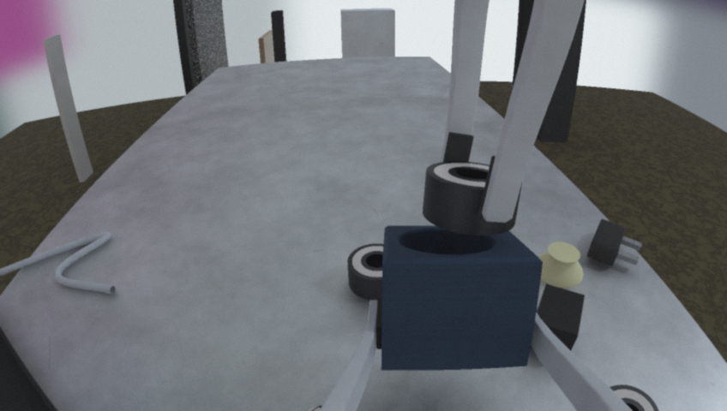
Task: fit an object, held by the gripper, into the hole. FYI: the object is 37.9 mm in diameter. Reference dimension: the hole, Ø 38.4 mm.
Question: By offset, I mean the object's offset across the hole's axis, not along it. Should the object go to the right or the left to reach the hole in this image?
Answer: The left
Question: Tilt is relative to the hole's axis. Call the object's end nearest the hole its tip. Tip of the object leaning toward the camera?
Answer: No
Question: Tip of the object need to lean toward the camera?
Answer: Yes
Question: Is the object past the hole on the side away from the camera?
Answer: Yes
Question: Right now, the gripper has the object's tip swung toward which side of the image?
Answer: Left
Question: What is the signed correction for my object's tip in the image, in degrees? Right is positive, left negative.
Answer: 5°
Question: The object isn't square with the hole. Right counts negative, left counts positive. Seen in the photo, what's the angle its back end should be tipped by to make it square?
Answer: 5°
